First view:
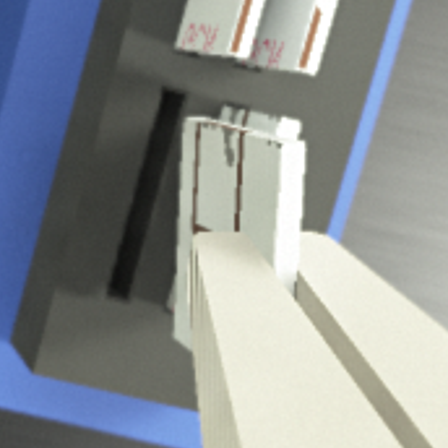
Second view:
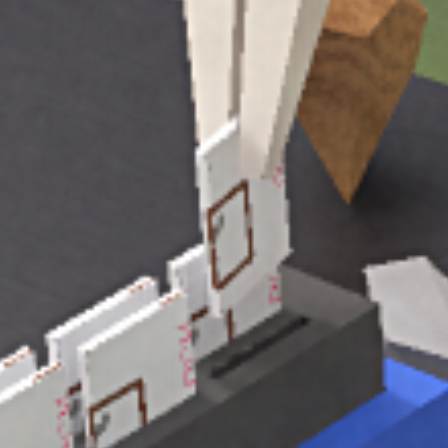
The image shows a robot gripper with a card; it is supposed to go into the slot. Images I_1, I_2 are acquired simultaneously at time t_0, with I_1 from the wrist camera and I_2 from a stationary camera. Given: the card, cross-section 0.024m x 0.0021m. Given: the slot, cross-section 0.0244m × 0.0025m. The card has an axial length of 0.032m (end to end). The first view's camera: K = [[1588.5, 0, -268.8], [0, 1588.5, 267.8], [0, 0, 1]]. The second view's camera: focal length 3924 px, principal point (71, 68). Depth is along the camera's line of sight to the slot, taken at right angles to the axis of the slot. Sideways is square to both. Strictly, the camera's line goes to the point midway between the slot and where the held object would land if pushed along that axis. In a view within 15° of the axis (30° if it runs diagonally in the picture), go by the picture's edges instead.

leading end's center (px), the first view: (187, 228)
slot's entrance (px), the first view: (146, 196)
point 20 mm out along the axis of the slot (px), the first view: (193, 219)
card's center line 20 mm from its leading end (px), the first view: (244, 257)
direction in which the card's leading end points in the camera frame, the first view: [0.01, -0.16, 0.99]
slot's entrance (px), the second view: (259, 345)
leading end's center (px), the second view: (251, 284)
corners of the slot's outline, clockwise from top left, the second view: (205, 373), (301, 314), (312, 318), (216, 378)
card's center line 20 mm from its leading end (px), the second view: (242, 182)
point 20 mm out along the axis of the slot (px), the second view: (250, 245)
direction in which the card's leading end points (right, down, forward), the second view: [0.10, 0.89, 0.44]
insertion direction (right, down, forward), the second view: [0.09, 0.89, 0.45]
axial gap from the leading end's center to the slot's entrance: 1.1 cm
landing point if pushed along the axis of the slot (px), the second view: (255, 337)
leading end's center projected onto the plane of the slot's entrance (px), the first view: (163, 215)
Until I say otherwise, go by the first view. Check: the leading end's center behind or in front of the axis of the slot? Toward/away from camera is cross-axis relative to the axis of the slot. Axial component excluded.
behind
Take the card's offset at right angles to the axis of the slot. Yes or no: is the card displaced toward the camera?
No
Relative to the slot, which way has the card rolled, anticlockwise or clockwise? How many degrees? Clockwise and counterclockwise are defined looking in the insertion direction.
13° anticlockwise
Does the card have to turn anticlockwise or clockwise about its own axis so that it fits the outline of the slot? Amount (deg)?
13° clockwise
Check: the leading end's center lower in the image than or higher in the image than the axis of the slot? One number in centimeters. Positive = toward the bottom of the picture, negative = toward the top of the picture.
0.1
